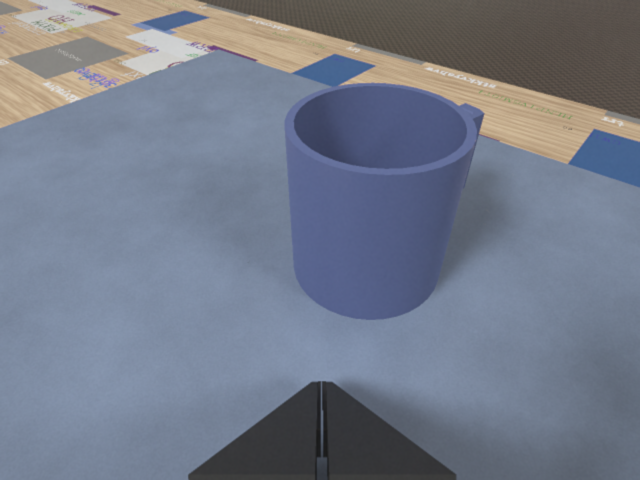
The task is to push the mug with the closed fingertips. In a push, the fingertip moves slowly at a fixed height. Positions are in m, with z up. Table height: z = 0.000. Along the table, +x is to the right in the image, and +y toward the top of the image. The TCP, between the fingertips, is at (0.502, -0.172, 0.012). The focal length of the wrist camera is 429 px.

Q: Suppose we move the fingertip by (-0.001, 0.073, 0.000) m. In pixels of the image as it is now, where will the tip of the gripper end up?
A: (318, 248)

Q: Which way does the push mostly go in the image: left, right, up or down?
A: up

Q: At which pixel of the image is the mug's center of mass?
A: (380, 205)

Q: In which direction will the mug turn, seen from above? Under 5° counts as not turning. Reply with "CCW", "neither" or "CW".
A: CW

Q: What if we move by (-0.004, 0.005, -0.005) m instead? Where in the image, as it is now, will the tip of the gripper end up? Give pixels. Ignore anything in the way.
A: (311, 386)

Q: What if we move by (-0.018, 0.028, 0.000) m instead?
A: (276, 327)

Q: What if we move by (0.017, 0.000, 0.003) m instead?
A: (369, 388)

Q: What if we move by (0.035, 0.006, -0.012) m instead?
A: (414, 393)

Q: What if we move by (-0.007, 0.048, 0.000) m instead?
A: (306, 287)

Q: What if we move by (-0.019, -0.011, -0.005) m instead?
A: (266, 429)
